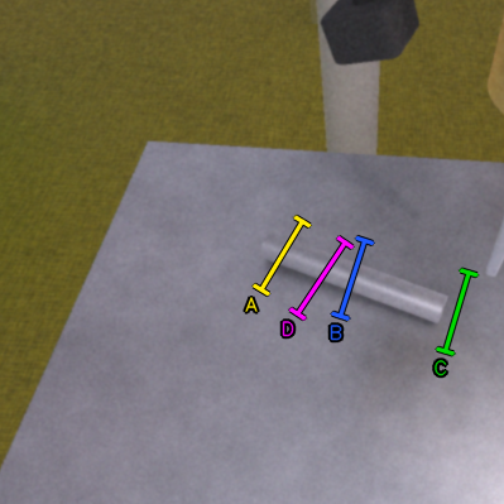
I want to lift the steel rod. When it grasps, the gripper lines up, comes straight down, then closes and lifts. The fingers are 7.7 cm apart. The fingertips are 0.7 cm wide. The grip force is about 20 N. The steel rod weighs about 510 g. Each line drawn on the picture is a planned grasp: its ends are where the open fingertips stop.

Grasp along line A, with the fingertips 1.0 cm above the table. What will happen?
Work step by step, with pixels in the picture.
Open fingertips: [261, 289] and [302, 221]
Way in: clear.
The fingers overlap it by 1.4 cm from their tips.
Width at the pads: 2.2 cm
Once gripped, the pads press on it head-on.
Weight: about 510 g
Center of mass: [352, 276], 6.3 cm horizontally from the middle of where it's gripped
That's more twist than the pads can resist.
Answer: It swings in the fingers, since they grip too far from its center of mass.
